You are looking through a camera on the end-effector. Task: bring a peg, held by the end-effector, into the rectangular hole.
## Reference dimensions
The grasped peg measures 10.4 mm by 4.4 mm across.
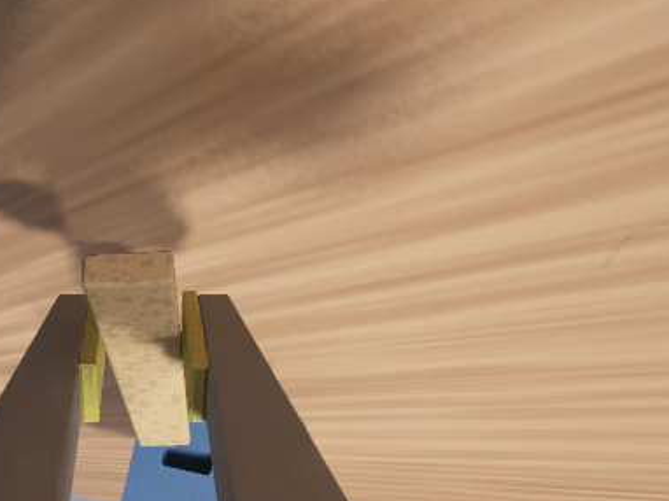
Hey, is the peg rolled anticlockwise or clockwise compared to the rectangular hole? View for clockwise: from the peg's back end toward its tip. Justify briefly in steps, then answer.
Across its tip, its midline runs from (141, 436) to (187, 435)
Matched to the rectangular hole, that would run from (141, 431) to (187, 440)
So it's rolled about 14° anticlockwise
Final answer: Anticlockwise

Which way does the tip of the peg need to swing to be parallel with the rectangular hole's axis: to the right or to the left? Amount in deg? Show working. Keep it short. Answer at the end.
Tip at (164, 435)
50 mm back along its center line: (143, 340)
If it were straight, that would be at (148, 354)
The difference has a component of 5.3 px to the left
At about 7.18 px/mm, that's 5.3 / 7.18 = 0.7 mm
Its back end leans asin(0.7 / 50) = 1° that way, so its tip points to the right
Final answer: Left, 1 deg

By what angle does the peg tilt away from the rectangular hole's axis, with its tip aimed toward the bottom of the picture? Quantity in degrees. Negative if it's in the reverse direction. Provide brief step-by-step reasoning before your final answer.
Tip at (164, 435)
50 mm back along its center line: (143, 340)
If it were straight, that would be at (148, 354)
The difference has a component of 14.1 px toward the top of the picture
At about 6.76 px/mm, that's 14.1 / 6.76 = 2.1 mm
Its back end leans asin(2.1 / 50) = 2° that way, so its tip points toward the bottom of the picture
Final answer: 2

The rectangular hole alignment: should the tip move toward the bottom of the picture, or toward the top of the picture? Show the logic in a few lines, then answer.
Tip at (164, 435), rectangular hole at (187, 459)
Gap along the axis ≈ 7.6 mm
Pushed straight in, it lands at (165, 443)
Its miss has a component of 16.6 px toward the top of the picture
Scale that way ≈ 4.63 px/mm
Offset = 16.6 / 4.63 = 3.6 mm
Final answer: Down
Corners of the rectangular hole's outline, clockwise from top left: (165, 443), (214, 454), (210, 476), (160, 465)
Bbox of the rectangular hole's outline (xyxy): [160, 443, 214, 476]
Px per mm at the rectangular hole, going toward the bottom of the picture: 4.7
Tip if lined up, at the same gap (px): (187, 452)
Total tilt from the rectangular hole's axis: 3 deg
